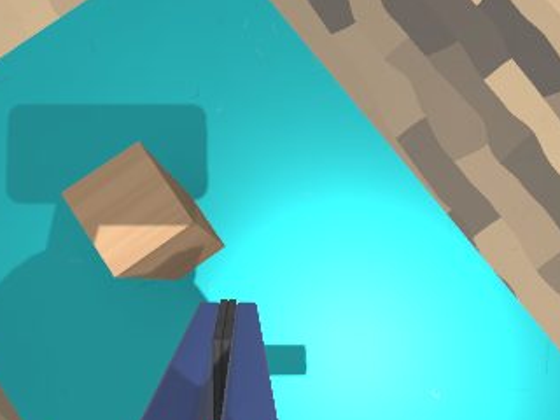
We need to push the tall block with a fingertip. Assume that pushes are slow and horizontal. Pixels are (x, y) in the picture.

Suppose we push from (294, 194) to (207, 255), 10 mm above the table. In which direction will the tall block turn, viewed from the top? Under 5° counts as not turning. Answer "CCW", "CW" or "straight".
CW
